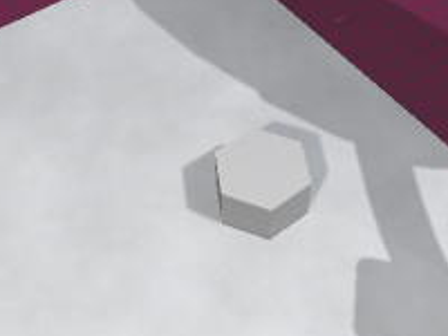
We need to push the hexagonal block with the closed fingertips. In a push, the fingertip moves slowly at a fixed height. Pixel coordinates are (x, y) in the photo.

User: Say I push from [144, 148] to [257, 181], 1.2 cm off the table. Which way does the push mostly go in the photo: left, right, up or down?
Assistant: right

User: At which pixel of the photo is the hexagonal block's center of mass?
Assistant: [261, 183]

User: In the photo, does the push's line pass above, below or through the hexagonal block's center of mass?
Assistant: Through it

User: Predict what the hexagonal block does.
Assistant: It slides along with almost no turn.
